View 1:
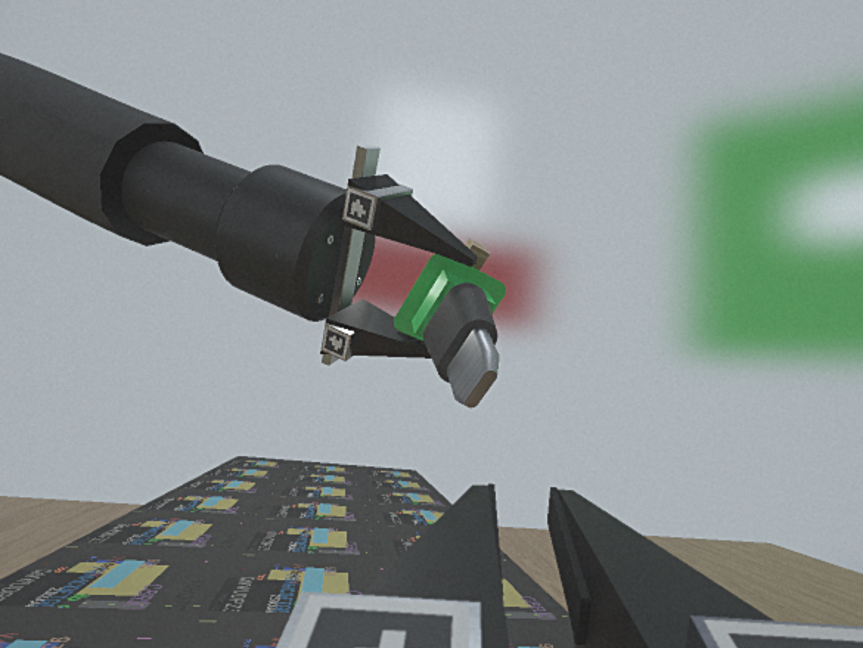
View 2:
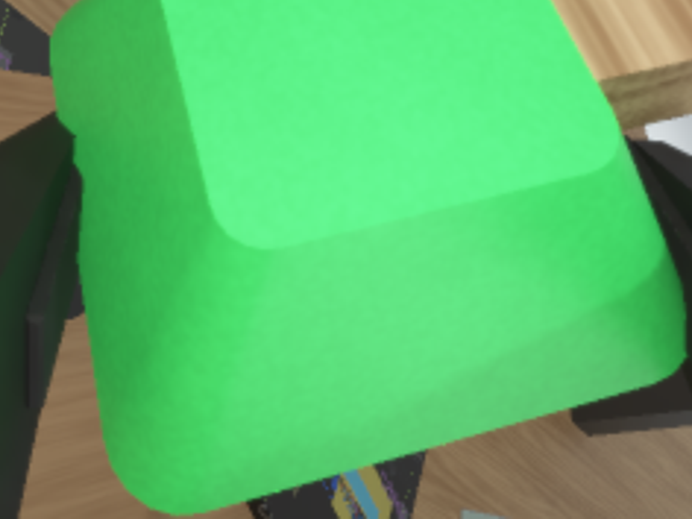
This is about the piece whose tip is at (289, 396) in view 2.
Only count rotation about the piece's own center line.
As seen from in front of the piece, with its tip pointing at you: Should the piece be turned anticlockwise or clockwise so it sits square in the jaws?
Anticlockwise
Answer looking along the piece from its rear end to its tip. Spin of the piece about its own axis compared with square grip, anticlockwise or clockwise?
Anticlockwise
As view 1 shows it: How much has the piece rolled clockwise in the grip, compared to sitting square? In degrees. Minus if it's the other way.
17
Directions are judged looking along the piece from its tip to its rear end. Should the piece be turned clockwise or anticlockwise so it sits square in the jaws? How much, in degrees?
Anticlockwise, 17 degrees
